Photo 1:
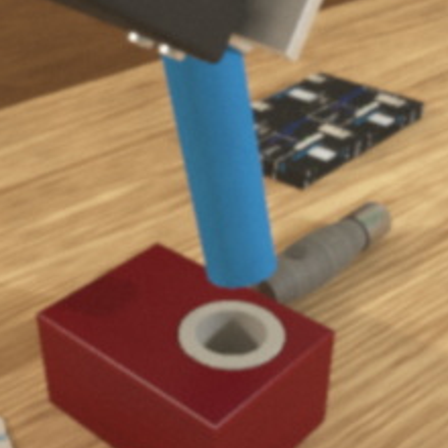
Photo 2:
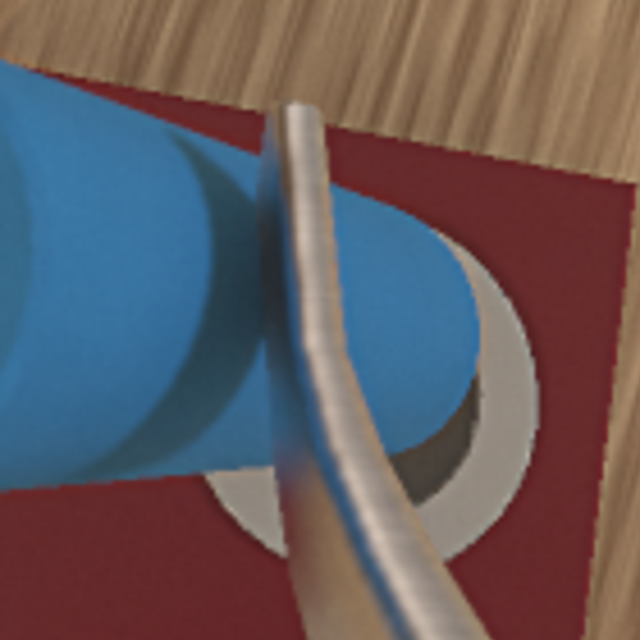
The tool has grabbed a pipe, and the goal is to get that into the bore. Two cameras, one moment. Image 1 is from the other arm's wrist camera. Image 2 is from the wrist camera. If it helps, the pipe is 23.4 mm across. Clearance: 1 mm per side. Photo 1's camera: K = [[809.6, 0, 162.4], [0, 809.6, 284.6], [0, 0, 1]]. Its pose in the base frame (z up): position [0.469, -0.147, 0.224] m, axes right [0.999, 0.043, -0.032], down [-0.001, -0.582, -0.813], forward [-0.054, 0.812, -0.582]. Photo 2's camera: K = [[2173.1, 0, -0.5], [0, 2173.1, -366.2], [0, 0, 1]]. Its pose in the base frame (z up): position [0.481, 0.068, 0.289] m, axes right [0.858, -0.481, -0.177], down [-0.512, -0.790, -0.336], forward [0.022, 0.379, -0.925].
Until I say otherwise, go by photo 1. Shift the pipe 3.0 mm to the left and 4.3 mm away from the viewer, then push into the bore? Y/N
No. That move goes the wrong way. Tilt the pipe's back end 11 deg to the right and 5 deg toward the viewer, pivoting on its tip. Move the pipe 3.0 mm to the left and 4.3 mm toward the viewer. Then guide it straight in.

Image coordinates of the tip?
x=241, y=269

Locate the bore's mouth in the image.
x=231, y=332

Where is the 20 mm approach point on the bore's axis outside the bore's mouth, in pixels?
x=232, y=285

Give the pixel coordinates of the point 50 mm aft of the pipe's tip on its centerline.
x=215, y=128

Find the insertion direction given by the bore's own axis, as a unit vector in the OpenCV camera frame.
[0.03, 0.81, 0.58]

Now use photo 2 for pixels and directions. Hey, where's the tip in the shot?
x=356, y=326

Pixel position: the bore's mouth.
x=357, y=388

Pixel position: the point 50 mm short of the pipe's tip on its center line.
x=202, y=304

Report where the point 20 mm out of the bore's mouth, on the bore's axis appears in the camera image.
x=352, y=385

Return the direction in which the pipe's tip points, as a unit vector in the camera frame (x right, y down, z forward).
[0.37, 0.31, 0.87]

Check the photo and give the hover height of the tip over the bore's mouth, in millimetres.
23.7 mm

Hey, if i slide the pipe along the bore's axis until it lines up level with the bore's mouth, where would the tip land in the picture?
x=362, y=336

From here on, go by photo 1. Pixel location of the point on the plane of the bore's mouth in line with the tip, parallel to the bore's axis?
x=240, y=324
